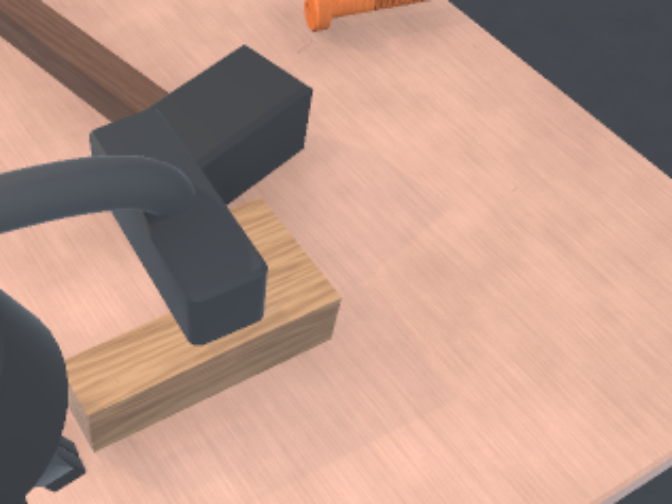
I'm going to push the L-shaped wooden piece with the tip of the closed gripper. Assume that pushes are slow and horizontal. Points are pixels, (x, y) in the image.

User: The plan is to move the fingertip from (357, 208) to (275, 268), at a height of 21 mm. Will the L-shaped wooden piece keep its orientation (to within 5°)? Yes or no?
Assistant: Yes
